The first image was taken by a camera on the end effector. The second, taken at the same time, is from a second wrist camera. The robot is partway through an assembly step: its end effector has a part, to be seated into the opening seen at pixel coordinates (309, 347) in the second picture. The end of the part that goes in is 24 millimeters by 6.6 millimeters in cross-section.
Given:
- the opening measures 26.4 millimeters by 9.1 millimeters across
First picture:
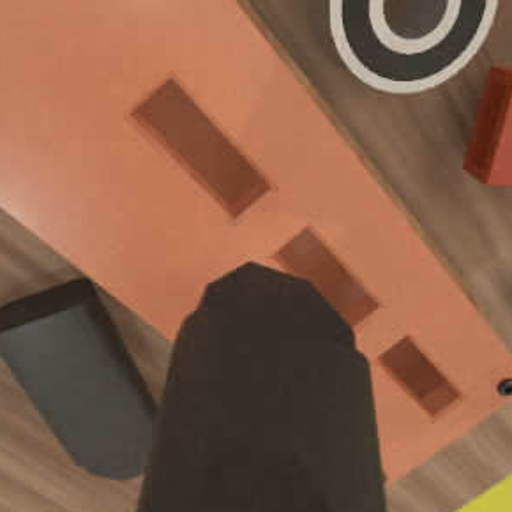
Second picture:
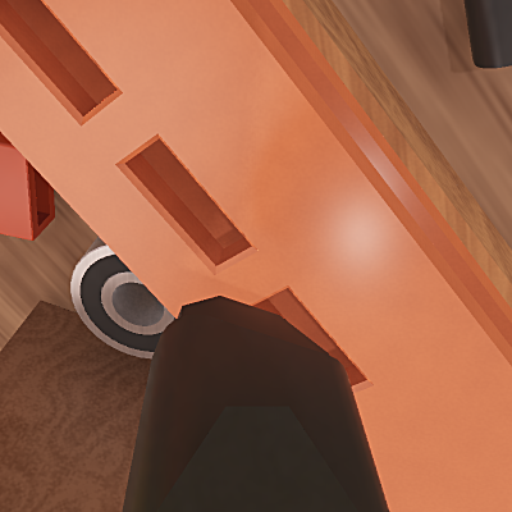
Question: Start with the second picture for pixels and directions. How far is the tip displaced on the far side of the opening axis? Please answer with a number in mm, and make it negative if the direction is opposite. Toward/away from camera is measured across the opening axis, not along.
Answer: -16

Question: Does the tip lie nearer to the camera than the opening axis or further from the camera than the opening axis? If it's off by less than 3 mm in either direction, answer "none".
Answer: nearer

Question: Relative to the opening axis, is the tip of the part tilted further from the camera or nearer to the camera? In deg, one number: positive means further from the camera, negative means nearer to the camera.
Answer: 13

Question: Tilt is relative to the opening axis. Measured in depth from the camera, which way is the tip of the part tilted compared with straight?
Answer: Away from the camera

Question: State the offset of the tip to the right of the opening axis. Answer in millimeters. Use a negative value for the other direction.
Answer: -12

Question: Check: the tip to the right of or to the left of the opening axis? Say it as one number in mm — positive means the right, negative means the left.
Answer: -12

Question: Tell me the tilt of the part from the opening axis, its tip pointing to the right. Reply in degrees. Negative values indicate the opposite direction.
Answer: -12

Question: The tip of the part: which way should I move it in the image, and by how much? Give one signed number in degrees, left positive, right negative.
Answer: -12°

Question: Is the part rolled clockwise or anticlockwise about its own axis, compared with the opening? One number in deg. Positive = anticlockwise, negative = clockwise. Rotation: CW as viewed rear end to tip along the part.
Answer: 30

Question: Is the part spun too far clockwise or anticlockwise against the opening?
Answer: anticlockwise
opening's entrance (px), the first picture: (205, 155)
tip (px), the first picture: (276, 276)
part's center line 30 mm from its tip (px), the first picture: (268, 439)
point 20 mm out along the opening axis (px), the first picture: (220, 203)
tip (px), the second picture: (246, 312)
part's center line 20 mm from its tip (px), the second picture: (251, 388)
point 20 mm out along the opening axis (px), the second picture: (294, 431)
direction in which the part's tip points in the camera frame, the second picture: [-0.05, -0.28, 0.96]
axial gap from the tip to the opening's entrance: 13 mm
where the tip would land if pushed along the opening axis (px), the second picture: (261, 268)
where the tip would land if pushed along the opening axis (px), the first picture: (262, 241)

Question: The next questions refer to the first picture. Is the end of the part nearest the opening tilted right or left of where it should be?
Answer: right

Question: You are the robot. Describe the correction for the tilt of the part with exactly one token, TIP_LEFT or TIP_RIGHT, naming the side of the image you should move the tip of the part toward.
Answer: TIP_LEFT
